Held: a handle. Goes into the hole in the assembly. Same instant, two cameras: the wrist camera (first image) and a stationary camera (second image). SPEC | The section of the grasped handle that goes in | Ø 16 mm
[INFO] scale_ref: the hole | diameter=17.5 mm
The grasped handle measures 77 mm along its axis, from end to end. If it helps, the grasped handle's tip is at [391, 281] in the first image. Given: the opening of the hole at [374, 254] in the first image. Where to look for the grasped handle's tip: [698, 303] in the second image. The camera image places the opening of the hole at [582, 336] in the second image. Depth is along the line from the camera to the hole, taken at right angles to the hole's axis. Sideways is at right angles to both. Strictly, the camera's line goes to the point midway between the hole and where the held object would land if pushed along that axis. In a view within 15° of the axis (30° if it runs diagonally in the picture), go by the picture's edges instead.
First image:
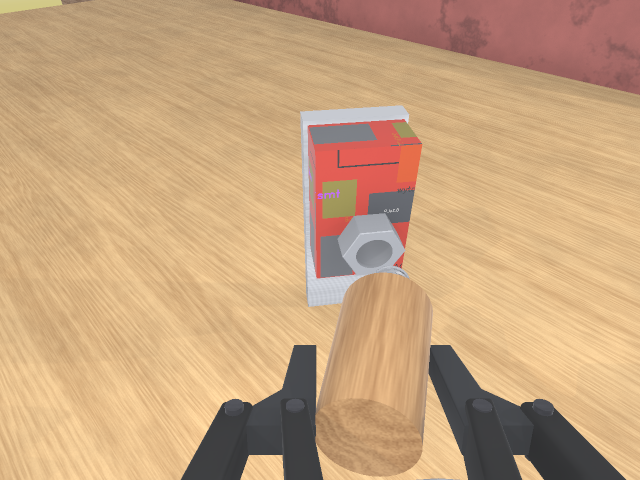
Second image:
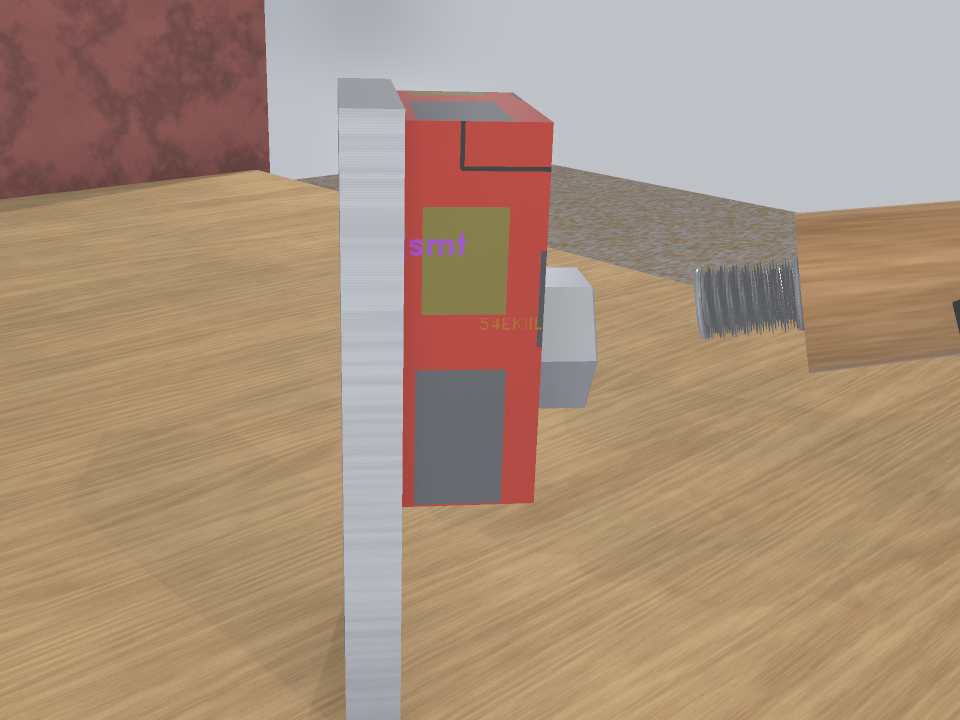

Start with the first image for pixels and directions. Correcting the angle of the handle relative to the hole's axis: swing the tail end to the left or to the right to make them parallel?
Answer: Right

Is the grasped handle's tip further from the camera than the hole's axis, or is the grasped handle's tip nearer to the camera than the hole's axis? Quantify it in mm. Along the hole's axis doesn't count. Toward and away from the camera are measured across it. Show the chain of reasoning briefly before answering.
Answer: The first image: tip at [391, 281], hole at [374, 254]
The second image: tip at [698, 303], hole at [582, 336]
Let g be the gap along the axis, d the offset away from the first image's camera, and s the offset to the right in the first image
s ≈ 2.7 mm
In the first image it looks 12.8 mm out along the axis: 0.7 g + 0.72 d - 0.01 s = 12.8
In the second image it looks 24.7 mm out along the axis: 0.98 g - 0.14 d - 0.17 s = 24.7
Solving: g = 24.8 mm, d = -6.3 mm
Final answer: Nearer, 6.3 mm

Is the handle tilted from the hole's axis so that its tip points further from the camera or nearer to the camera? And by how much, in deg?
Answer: Further, 20 degrees
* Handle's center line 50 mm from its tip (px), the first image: [377, 366]
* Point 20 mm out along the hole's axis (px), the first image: [385, 284]
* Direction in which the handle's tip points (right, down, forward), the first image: [0.23, -0.44, 0.87]
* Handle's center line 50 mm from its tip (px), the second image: [952, 278]
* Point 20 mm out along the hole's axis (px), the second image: [673, 335]
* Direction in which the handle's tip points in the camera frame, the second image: [-0.95, 0.09, 0.30]
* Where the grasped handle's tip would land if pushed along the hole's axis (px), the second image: [583, 304]
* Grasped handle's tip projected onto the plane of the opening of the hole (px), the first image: [376, 242]
